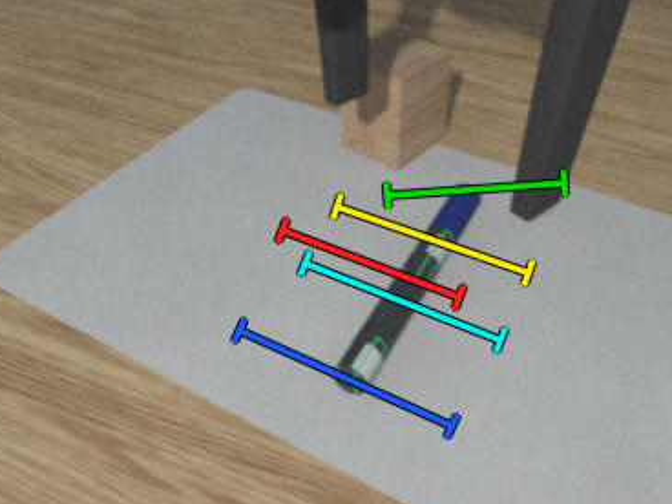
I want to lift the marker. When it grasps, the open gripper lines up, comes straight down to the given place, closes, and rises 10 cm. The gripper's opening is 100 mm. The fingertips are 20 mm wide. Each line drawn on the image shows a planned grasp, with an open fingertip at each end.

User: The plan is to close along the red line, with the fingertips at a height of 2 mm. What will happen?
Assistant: It's held firmly, and lifts cleanly.
